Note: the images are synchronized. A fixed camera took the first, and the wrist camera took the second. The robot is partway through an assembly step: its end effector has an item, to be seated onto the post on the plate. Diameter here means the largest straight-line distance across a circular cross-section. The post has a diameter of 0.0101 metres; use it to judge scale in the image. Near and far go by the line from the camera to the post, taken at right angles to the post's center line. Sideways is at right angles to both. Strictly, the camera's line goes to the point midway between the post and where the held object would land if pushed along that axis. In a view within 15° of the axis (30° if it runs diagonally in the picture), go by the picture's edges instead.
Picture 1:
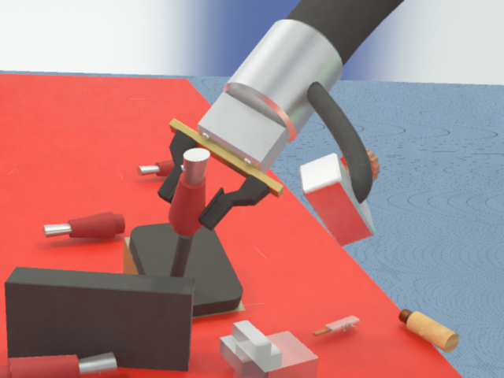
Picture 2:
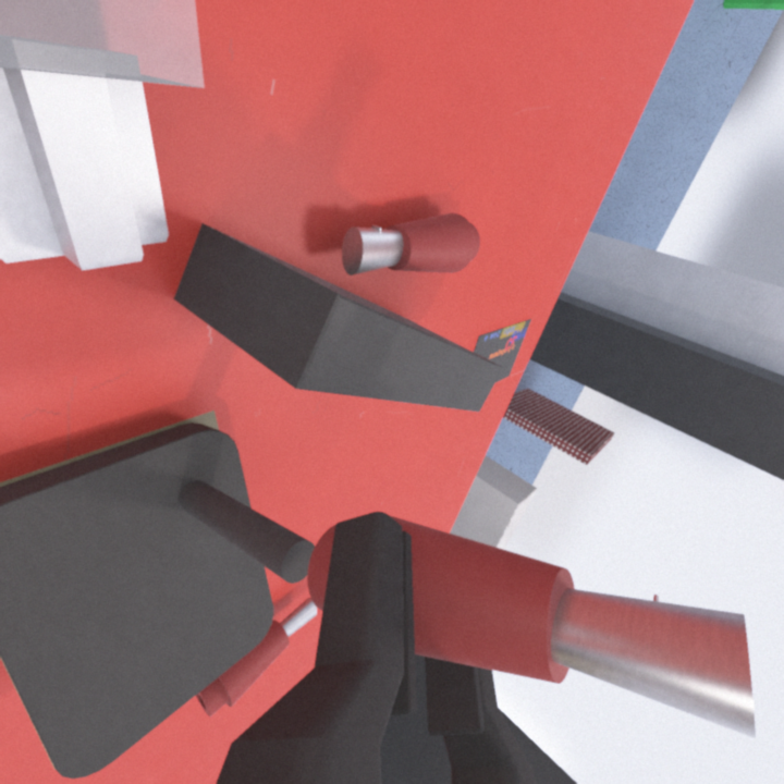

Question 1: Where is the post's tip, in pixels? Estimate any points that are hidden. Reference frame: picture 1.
[186, 234]
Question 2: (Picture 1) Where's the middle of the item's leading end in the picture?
[185, 225]
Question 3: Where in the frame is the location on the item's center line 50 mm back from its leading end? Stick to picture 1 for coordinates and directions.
[193, 177]
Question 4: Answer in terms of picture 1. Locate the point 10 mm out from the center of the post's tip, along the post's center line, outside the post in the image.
[188, 223]
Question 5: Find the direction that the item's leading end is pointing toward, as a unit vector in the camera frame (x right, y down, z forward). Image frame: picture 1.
[-0.16, 0.63, 0.76]
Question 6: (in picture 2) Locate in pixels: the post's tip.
[299, 561]
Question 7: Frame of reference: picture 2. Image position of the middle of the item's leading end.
[338, 565]
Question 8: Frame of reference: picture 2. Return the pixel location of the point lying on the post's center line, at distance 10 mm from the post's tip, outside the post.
[327, 579]
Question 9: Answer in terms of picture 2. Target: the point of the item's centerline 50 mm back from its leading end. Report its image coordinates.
[573, 626]
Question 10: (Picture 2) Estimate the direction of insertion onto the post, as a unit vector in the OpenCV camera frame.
[-0.75, -0.13, 0.65]
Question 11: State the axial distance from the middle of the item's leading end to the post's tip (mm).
10.4 mm
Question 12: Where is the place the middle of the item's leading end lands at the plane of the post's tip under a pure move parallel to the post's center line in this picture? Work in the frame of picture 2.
[309, 549]
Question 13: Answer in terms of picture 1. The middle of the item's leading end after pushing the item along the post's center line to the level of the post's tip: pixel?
[182, 236]
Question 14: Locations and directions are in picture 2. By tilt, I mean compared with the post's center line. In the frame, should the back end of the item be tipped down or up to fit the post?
down
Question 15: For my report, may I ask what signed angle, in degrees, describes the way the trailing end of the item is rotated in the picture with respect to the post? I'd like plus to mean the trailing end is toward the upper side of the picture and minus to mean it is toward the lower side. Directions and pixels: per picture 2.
+11°
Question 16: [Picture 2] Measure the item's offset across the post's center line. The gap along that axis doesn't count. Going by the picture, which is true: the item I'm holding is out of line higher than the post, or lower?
higher
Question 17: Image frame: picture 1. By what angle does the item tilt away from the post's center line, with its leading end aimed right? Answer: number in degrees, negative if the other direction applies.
2
